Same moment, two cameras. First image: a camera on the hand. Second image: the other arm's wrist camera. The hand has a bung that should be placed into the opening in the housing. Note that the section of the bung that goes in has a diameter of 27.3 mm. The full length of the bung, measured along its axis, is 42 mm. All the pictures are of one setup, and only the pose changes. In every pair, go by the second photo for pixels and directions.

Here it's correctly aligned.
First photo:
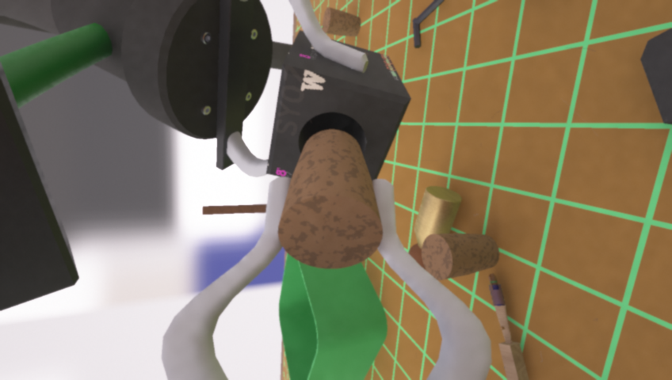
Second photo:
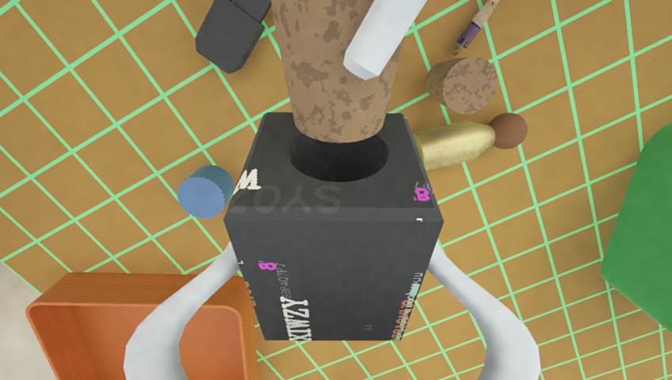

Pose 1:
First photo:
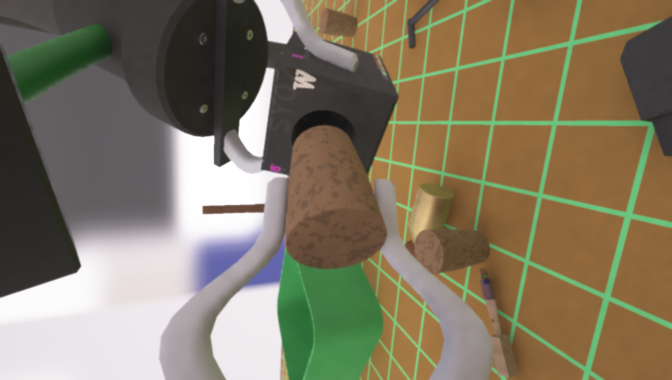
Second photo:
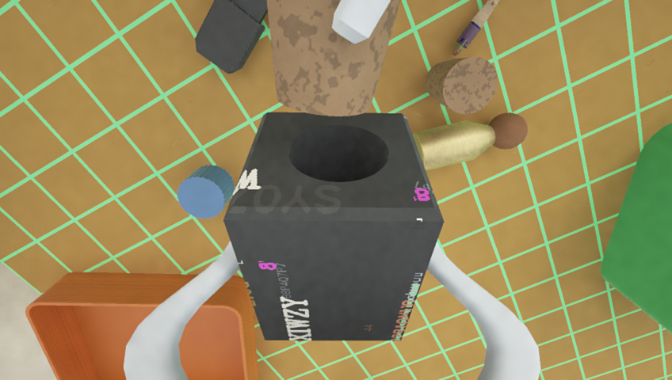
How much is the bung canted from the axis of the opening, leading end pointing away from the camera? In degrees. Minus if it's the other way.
-9
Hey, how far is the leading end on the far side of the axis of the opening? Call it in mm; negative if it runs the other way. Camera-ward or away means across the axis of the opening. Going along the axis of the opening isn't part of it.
-0.8
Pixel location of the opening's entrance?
(338, 149)
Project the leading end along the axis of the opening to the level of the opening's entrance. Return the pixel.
(325, 151)
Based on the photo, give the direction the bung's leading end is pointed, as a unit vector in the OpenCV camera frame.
[-0.11, 0.84, 0.53]

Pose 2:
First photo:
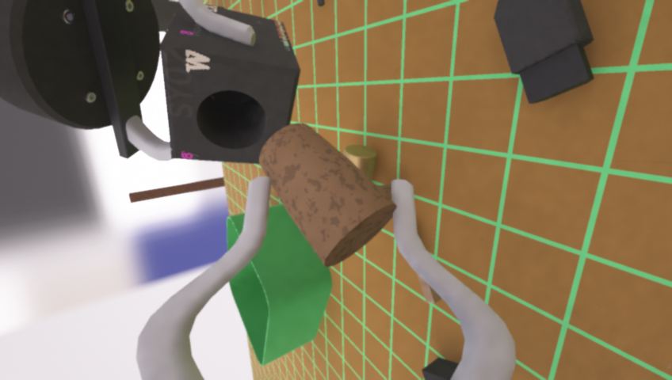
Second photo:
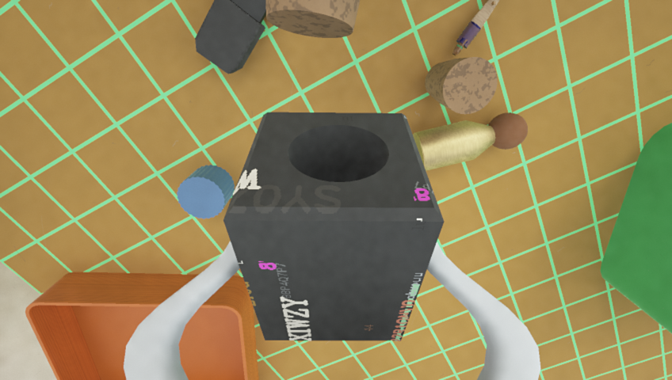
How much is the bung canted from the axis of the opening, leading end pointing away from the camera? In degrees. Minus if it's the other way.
-28
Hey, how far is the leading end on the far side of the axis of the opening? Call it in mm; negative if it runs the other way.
18.7
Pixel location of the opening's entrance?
(338, 149)
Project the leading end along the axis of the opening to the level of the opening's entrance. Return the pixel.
(314, 117)
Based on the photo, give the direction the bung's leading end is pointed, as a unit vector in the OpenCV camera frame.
[-0.12, 0.97, 0.23]

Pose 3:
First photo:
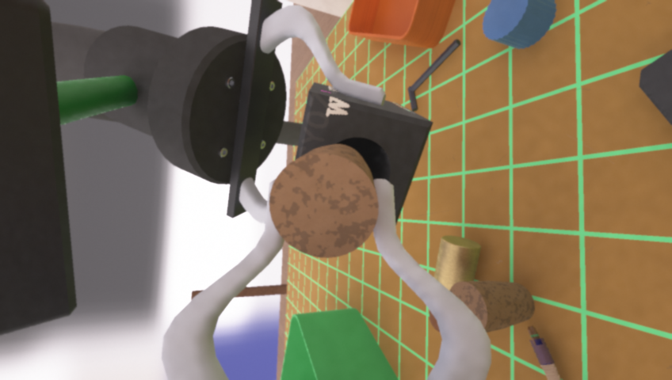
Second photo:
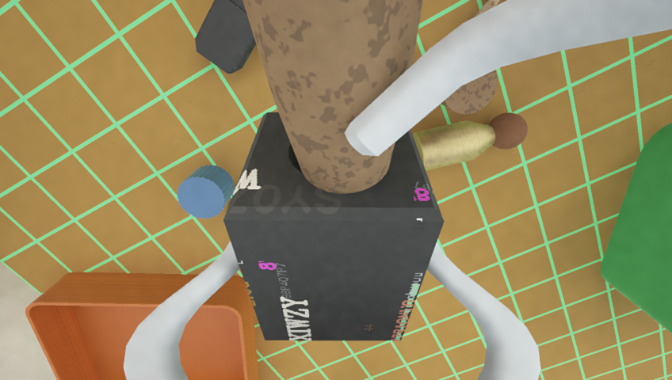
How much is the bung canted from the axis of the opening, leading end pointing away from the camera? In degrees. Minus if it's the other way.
9
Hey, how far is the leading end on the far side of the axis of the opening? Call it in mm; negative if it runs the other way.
-7.2
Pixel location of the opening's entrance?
(338, 149)
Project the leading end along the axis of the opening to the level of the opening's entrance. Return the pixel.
(344, 165)
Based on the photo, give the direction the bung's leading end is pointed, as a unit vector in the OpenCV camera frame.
[0.07, 0.64, 0.77]
